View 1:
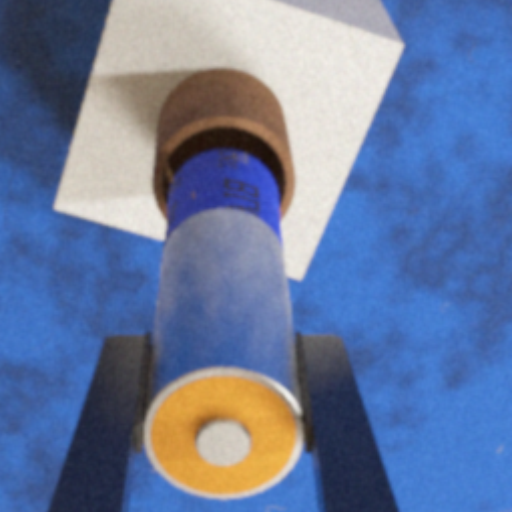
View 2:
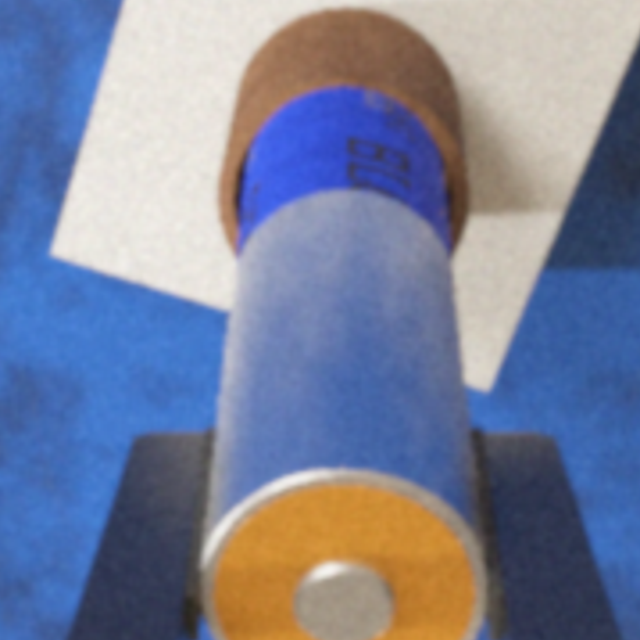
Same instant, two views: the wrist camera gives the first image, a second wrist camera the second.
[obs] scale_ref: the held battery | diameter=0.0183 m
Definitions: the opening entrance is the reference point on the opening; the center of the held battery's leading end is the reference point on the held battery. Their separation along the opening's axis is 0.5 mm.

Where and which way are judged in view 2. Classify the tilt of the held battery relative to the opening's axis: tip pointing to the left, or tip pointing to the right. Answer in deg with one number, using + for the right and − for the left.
-1
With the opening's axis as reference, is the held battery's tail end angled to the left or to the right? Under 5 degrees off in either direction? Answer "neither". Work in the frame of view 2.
neither
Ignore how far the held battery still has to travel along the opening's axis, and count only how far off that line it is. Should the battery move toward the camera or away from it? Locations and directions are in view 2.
away
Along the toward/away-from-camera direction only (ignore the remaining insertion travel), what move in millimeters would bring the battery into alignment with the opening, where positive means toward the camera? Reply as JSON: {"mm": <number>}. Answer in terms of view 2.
{"mm": -3}
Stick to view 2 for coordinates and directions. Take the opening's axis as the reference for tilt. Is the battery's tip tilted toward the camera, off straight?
Yes.
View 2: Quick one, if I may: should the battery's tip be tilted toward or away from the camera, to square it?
Away
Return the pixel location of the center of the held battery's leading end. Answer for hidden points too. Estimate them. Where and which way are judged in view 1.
(223, 200)
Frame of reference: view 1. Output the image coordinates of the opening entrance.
(224, 184)
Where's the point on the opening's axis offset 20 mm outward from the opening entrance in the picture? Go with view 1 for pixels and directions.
(226, 242)
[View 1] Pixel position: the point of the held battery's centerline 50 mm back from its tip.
(223, 364)
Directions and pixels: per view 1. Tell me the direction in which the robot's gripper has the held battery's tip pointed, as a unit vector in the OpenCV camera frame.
[0.00, -0.48, 0.88]
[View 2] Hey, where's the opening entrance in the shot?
(343, 201)
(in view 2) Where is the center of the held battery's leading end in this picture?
(344, 177)
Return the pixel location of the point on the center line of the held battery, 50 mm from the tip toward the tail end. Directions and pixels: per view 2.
(344, 466)
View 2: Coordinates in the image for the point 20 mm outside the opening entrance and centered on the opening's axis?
(339, 291)
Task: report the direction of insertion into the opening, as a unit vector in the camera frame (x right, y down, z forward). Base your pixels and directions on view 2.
[0.02, -0.44, 0.90]
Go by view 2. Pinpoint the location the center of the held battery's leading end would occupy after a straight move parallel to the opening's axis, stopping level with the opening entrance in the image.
(344, 175)
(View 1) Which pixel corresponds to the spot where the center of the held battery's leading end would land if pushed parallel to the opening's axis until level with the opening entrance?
(223, 198)
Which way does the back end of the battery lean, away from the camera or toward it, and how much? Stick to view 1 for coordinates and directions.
Toward the camera, 2 degrees.
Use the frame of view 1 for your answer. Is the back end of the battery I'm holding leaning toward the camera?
Yes.
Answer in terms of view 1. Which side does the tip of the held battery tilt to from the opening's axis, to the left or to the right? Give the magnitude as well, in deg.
Right, 1 degree
